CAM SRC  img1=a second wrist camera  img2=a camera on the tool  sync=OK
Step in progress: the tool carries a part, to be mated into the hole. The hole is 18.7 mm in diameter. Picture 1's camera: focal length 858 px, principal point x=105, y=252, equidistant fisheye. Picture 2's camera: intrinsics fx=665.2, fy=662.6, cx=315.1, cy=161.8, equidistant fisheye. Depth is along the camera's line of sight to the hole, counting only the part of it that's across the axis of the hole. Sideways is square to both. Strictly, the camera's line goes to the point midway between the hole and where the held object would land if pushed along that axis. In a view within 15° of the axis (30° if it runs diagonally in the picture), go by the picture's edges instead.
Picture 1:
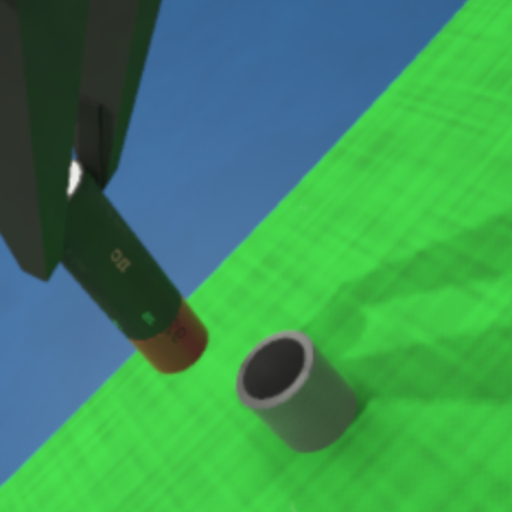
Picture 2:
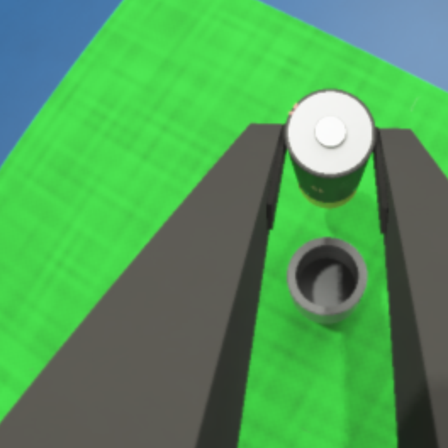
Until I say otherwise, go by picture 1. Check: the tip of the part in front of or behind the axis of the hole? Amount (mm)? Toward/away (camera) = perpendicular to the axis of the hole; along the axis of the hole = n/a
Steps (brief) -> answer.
Lower end at x=179, y=346, hole at x=273, y=368
Gap along the axis ≈ 8.5 mm
Pushed straight in, it lands at x=196, y=363
Its miss has a component of 57.5 px away from the viewer
Scale that way ≈ 2.39 px/mm
Offset = 57.5 / 2.39 = 24.1 mm
=> 24.1 mm behind

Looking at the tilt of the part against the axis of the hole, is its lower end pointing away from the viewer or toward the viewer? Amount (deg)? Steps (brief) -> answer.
If it were straight, the part would be seen about 54° from end-on
It's seen about 45° from end-on
Its top leans 54 - 45 = 9° toward the viewer, so its lower end points away from the viewer
=> 9° away
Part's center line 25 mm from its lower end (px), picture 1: x=134, y=292
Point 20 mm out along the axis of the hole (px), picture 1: x=230, y=322
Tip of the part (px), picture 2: x=328, y=177
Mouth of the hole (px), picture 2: x=327, y=275
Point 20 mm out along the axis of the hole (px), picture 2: x=327, y=262
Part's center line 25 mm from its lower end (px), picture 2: x=329, y=164
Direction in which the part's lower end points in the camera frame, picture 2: [0.01, 0.16, 0.99]
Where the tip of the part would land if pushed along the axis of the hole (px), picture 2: x=328, y=186
